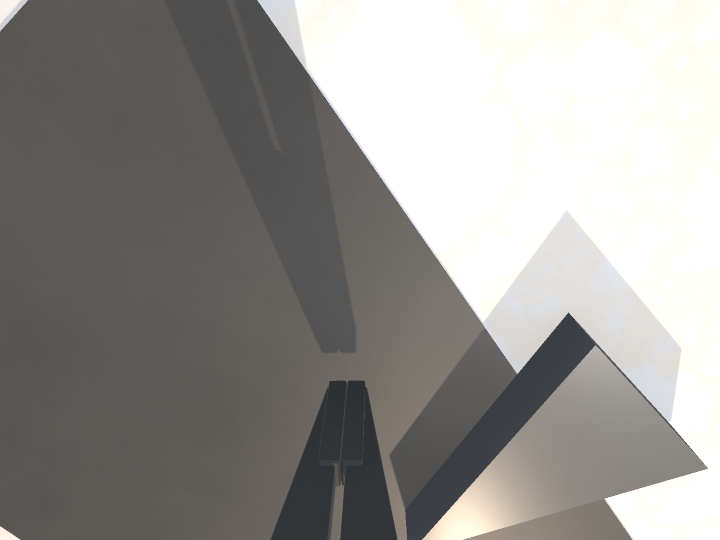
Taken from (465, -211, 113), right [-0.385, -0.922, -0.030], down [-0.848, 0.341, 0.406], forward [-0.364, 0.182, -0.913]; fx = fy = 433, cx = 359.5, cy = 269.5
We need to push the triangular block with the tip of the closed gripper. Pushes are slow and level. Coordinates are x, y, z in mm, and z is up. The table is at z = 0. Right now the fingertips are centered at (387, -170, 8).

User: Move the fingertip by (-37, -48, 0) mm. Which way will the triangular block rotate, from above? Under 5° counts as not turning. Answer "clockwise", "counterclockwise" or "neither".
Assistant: neither

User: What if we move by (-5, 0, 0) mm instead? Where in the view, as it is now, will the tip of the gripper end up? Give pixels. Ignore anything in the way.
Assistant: (354, 403)

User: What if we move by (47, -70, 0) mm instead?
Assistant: (537, 157)

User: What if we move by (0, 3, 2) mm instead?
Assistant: (338, 398)
